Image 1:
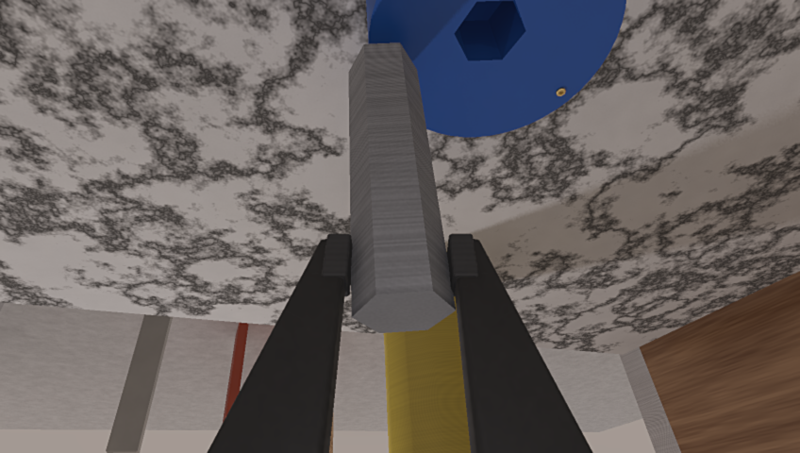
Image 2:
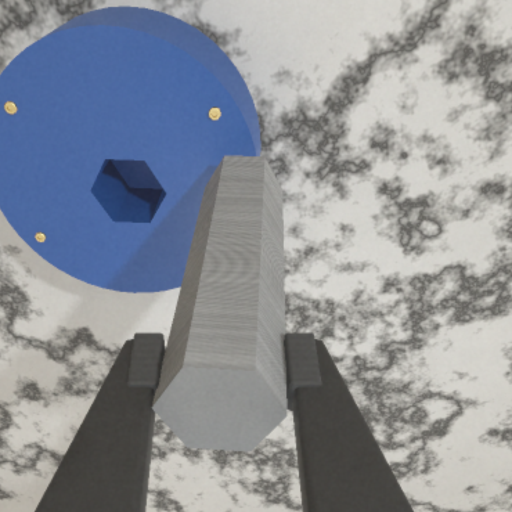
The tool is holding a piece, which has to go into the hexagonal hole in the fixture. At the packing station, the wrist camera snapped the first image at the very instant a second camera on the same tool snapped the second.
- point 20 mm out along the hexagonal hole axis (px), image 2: (116,217)
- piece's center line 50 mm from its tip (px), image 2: (234,267)
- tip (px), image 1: (382,70)
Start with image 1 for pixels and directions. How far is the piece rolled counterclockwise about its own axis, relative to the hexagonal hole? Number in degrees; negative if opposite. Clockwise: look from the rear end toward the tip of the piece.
0
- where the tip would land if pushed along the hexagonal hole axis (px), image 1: (381,54)
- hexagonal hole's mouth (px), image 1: (490,32)
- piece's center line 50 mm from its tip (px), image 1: (391,164)
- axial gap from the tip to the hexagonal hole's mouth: 10.8 mm
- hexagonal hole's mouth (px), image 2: (128,192)
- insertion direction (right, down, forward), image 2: [0.07, -0.62, 0.78]
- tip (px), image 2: (243,188)
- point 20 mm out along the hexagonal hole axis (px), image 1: (500,62)
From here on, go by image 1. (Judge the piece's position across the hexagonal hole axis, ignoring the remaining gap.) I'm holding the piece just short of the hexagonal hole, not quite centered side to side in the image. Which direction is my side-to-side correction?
Rightward.
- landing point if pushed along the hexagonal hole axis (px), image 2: (245,176)
